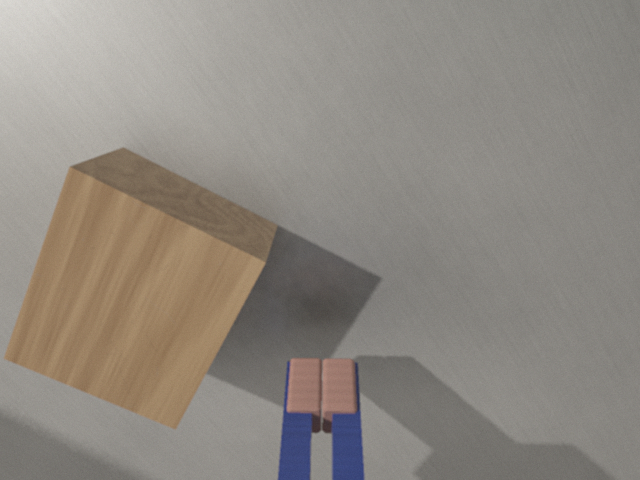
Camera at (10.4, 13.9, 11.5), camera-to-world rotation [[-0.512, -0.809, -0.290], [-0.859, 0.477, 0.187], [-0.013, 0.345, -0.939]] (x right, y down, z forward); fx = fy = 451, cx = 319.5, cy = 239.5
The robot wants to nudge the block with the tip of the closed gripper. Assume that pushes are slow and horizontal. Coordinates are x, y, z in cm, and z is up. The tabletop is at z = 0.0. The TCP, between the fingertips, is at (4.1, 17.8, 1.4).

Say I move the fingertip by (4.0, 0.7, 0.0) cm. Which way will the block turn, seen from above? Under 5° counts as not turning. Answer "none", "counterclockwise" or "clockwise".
counterclockwise

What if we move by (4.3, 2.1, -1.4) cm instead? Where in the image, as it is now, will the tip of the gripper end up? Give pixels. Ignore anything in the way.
(177, 257)

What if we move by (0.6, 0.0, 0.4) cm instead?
(309, 360)
